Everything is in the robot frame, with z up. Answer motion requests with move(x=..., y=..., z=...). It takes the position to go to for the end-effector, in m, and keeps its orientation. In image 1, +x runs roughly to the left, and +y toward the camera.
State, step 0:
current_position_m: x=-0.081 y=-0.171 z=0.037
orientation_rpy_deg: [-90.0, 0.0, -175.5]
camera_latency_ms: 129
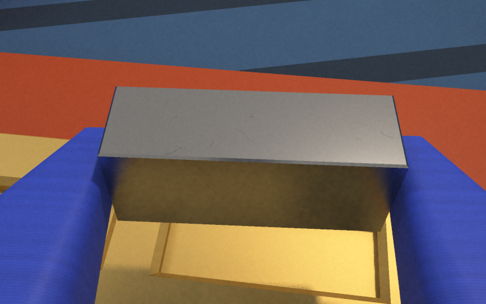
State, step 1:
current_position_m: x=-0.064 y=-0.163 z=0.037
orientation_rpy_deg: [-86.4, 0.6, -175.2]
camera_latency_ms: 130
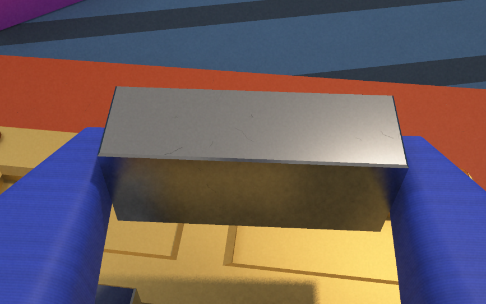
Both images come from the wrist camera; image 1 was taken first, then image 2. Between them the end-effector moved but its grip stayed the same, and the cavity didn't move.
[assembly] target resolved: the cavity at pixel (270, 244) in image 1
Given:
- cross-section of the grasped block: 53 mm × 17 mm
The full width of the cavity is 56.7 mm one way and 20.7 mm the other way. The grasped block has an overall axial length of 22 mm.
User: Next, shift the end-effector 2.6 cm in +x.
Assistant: move(x=-0.038, y=-0.163, z=0.037)

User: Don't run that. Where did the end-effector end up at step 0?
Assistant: x=-0.081 y=-0.171 z=0.037
